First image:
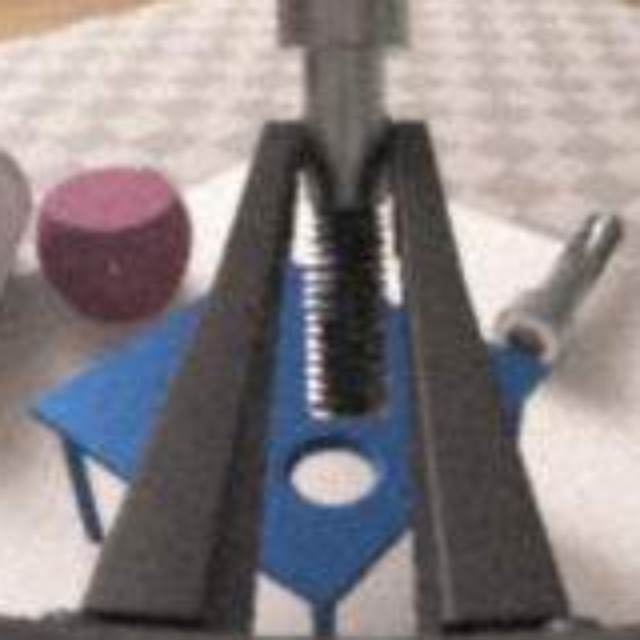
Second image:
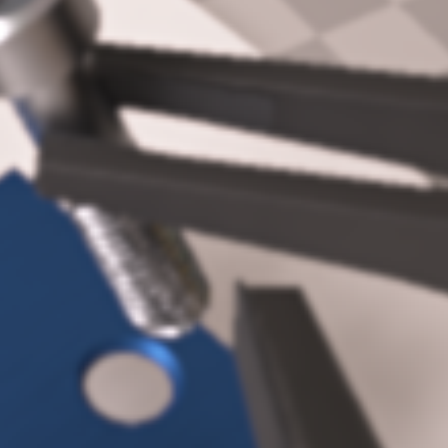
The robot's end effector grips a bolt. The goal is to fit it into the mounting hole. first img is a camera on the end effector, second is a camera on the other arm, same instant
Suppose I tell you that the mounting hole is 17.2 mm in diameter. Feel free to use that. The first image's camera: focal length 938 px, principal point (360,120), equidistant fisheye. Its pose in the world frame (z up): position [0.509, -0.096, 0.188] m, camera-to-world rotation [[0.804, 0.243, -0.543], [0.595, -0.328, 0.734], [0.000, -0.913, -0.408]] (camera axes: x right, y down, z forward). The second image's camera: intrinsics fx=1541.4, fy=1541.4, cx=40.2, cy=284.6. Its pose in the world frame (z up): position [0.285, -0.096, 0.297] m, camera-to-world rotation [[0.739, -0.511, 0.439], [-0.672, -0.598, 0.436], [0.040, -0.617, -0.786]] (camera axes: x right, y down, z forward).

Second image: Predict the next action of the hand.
Tilt the bolt's tail end 26 degrees to the right, pivoting on its tip. Move the bolt 0.006 m to the left and 0.003 m toward the viewer. Then push it straight in.
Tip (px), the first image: (349,411)
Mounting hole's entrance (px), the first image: (333,468)
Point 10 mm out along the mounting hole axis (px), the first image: (332,434)
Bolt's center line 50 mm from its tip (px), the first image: (345,146)
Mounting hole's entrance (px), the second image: (129,379)
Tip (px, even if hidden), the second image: (173,304)
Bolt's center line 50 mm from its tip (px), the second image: (71,119)
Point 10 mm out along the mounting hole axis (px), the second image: (134,350)
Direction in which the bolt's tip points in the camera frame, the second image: [0.40, 0.62, 0.68]
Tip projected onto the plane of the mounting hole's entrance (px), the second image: (162,370)
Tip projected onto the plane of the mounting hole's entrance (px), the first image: (350,489)

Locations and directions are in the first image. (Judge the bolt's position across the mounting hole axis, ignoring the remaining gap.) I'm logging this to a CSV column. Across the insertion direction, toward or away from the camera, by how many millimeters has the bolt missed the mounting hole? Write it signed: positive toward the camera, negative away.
6

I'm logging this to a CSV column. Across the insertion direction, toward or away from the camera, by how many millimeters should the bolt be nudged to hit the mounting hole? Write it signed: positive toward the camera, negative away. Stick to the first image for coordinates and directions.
-6

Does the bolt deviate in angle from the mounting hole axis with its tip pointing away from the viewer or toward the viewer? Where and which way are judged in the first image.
Toward
